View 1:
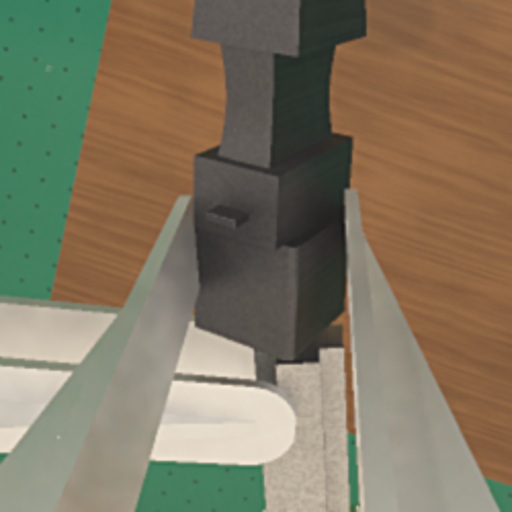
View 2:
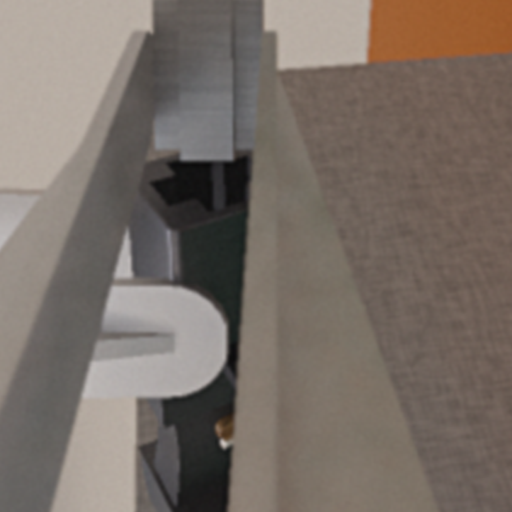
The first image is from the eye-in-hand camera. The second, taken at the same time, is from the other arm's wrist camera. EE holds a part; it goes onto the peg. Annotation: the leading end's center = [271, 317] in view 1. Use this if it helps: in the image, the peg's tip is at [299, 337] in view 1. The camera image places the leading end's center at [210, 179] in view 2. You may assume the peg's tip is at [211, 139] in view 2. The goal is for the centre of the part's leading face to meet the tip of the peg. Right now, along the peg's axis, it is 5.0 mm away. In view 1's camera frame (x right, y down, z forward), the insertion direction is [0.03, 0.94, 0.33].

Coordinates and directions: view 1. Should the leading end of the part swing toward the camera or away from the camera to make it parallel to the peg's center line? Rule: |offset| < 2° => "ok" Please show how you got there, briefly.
If it were straight, the part would be seen about 58° from end-on
It's seen about 59° from end-on
Its back end leans 59 - 58 = 1° away from the camera, so its leading end points toward the camera
Answer: ok
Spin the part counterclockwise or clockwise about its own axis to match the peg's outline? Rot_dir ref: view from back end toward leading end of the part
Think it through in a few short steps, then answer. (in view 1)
Across its leading end, its midline runs from [225, 301] to [320, 335]
Matched to the peg, that would run from [214, 315] to [328, 320]
So it's rolled about 29° clockwise
Answer: Counterclockwise
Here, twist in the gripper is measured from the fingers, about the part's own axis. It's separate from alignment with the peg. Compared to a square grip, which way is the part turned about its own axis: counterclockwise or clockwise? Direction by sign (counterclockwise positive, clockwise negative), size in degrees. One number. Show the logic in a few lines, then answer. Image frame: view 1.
Across its leading end, its midline runs from [225, 301] to [320, 335]
Square in the fingers, that would run from [214, 315] to [328, 320]
So it's rolled about 29° clockwise
Answer: -29
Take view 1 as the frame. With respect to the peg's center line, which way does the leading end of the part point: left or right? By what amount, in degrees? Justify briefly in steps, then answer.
Leading end at [271, 317]
50 mm back along its center line: [280, 83]
If it were straight, that would be at [254, 84]
The difference has a component of 26.2 px right
At about 5.4 px/mm, that's 26.2 / 5.4 = 4.9 mm
Its back end leans asin(4.9 / 50) = 6° that way, so its leading end points left
Answer: 6° left
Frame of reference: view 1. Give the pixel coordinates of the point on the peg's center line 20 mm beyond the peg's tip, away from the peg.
[294, 252]
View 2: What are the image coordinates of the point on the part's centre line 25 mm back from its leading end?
[215, 305]
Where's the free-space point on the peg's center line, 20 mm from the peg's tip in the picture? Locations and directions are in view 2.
[213, 245]
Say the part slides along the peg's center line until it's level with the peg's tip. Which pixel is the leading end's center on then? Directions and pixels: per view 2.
[209, 151]
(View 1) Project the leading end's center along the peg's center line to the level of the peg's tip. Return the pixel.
[273, 338]
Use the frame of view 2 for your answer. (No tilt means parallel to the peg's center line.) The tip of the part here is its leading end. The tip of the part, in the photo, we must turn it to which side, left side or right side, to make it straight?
right
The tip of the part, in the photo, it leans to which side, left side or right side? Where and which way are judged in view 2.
left
